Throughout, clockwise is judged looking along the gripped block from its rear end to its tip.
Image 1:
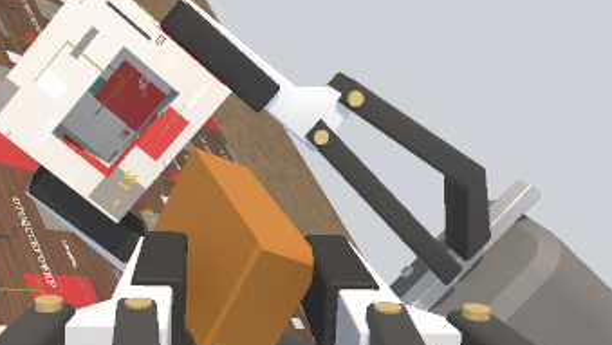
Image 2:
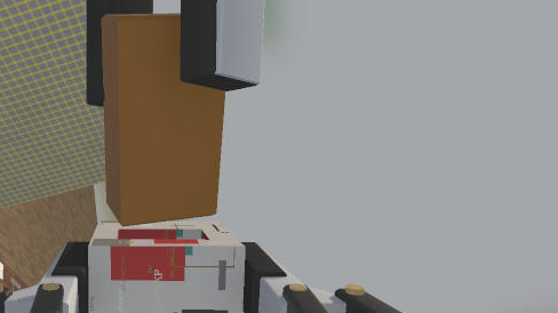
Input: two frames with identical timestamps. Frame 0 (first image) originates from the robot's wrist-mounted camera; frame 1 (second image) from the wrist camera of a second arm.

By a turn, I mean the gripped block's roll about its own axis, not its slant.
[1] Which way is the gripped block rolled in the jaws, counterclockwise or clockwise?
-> Clockwise
